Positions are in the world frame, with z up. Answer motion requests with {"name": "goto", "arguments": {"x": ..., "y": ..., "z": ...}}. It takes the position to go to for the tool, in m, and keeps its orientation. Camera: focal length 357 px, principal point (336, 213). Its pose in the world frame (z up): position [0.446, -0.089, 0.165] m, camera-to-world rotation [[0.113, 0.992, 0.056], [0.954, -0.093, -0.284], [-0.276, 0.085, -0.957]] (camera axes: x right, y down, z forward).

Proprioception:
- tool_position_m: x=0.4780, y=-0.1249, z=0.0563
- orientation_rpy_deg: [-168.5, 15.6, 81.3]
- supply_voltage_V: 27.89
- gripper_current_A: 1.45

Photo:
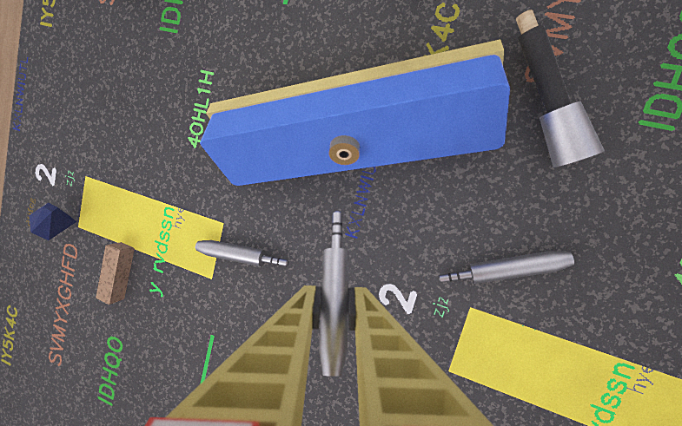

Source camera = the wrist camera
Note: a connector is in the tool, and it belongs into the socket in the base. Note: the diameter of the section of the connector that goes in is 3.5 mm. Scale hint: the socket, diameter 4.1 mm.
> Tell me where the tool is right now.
x=0.4780, y=-0.1249, z=0.0563
